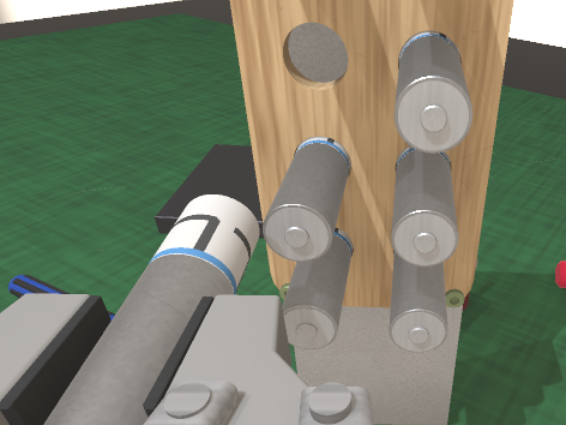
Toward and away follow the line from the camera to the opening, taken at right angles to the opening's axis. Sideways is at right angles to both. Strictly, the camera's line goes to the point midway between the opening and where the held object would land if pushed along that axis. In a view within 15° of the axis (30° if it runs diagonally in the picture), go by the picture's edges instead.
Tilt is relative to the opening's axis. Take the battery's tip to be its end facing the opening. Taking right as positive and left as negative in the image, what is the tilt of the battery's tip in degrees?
-2°
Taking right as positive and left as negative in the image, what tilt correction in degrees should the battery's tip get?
2°
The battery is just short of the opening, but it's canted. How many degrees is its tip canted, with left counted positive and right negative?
+2°
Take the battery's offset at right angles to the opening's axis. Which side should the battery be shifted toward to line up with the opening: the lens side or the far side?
the lens side
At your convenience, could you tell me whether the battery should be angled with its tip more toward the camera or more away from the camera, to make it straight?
Away
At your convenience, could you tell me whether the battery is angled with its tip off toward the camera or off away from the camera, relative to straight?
Toward
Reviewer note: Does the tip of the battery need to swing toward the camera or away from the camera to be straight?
The tip needs to swing 3° away from the camera.
